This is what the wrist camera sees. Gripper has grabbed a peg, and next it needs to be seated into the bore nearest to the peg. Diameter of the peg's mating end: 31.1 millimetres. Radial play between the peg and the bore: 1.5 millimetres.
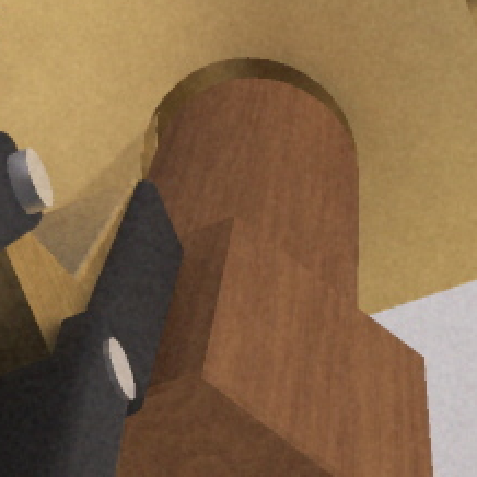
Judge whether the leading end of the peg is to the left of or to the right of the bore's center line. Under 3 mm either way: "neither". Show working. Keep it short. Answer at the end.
Tip at (255, 177), bore at (248, 165)
Gap along the axis ≈ 9.7 mm
Pushed straight in, it lands at (258, 161)
Its miss has a component of 9.8 px to the right
Scale that way ≈ 6.38 px/mm
Offset = 9.8 / 6.38 = 1.5 mm
Final answer: neither
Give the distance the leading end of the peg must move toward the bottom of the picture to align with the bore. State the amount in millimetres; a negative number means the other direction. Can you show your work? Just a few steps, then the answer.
Tip at (255, 177), bore at (248, 165)
Gap along the axis ≈ 9.7 mm
Pushed straight in, it lands at (258, 161)
Its miss has a component of 3.9 px toward the top of the picture
Scale that way ≈ 6.31 px/mm
Offset = 3.9 / 6.31 = 0.6 mm
Final answer: 0.6
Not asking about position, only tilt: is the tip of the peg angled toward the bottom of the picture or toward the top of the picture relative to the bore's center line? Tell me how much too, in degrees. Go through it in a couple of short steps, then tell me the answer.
Tip at (255, 177)
50 mm back along its center line: (229, 319)
If it were straight, that would be at (235, 281)
The difference has a component of 38.8 px toward the bottom of the picture
At about 8.09 px/mm, that's 38.8 / 8.09 = 4.8 mm
Its rear end leans asin(4.8 / 50) = 6° that way, so its tip points toward the top of the picture
Final answer: 6° up
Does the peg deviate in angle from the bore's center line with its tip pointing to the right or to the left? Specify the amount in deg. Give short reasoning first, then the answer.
Tip at (255, 177)
50 mm back along its center line: (229, 319)
If it were straight, that would be at (235, 281)
The difference has a component of 6.3 px to the left
At about 8.2 px/mm, that's 6.3 / 8.2 = 0.8 mm
Its rear end leans asin(0.8 / 50) = 1° that way, so its tip points to the right
Final answer: 1° right
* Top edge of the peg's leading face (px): (255, 78)
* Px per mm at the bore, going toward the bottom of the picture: 6.3
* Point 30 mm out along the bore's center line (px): (237, 218)
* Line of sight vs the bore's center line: 14°
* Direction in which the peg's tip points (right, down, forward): [0.12, -0.14, 0.98]
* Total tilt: 6°
